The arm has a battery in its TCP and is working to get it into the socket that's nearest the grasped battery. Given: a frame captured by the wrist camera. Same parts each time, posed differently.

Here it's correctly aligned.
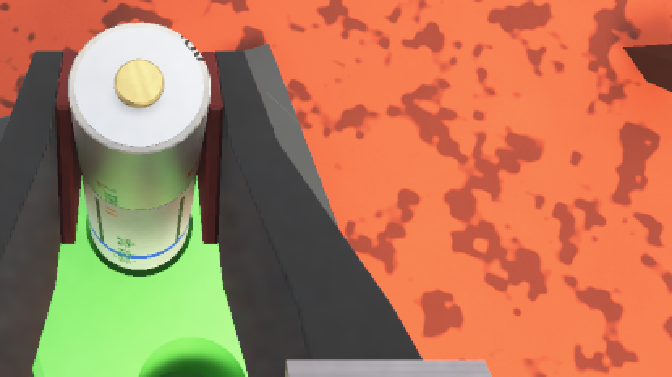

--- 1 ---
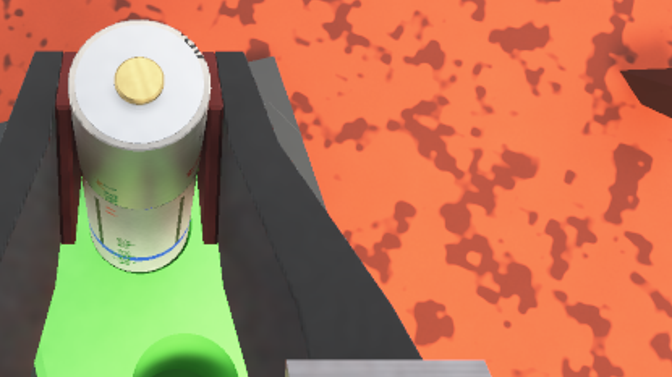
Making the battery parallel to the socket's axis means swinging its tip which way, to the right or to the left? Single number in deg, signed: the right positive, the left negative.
0.0
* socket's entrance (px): (140, 223)

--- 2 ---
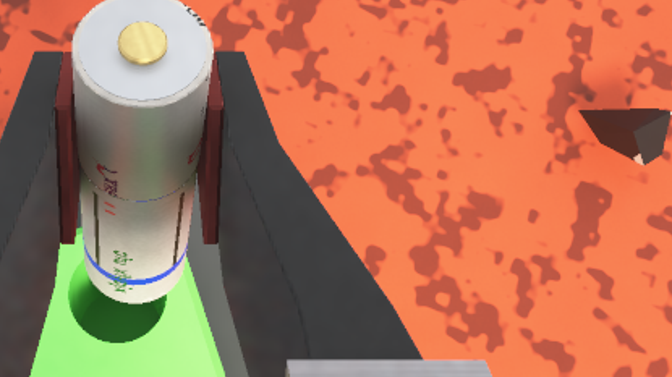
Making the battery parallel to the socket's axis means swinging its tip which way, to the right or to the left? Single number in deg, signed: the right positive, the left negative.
+1.1
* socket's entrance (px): (117, 293)

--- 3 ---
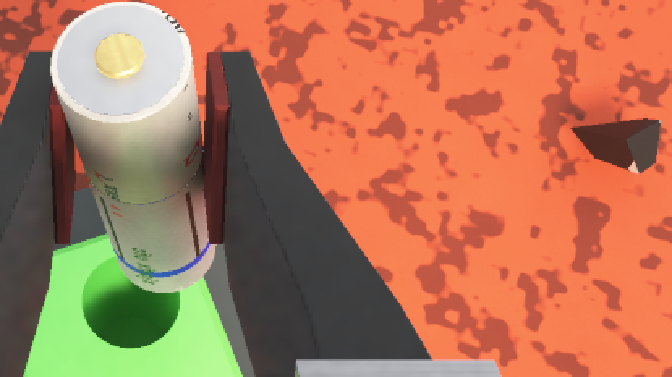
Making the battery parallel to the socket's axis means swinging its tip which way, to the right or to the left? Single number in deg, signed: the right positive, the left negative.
-6.1
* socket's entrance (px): (130, 300)

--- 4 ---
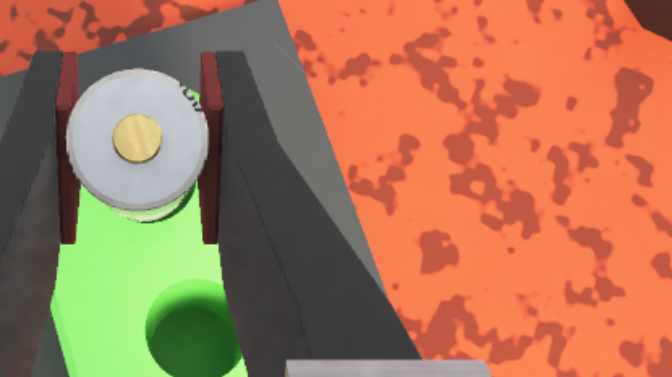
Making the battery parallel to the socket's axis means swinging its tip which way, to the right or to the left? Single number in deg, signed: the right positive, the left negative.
+1.0
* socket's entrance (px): (147, 174)

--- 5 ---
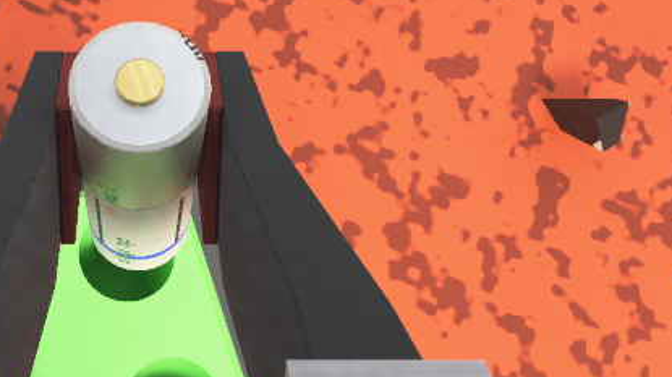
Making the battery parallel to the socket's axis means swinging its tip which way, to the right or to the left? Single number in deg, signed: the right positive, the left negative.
-5.6
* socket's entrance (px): (126, 254)

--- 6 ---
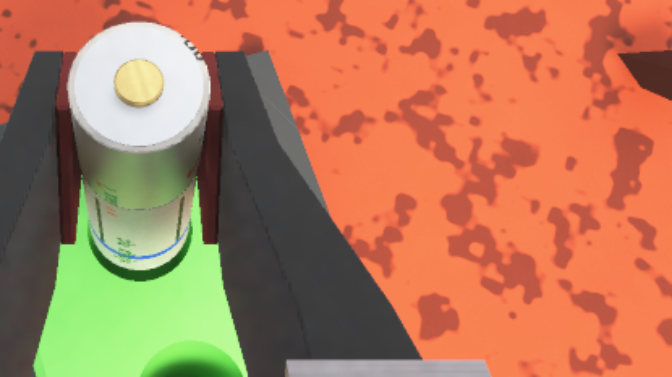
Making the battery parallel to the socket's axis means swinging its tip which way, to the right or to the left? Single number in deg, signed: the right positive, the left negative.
-0.1
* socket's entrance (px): (139, 229)

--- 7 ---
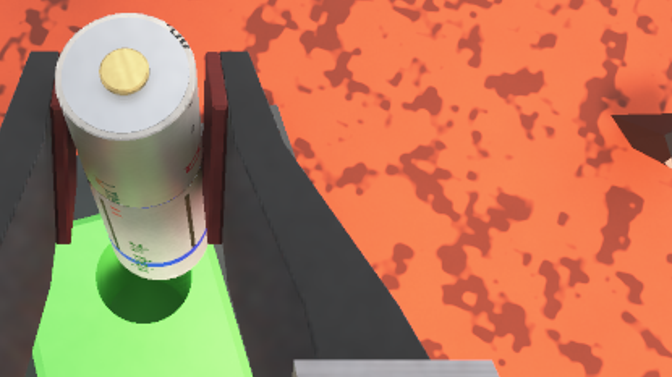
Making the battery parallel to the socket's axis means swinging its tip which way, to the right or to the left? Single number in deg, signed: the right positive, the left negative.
-3.3
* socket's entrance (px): (143, 275)
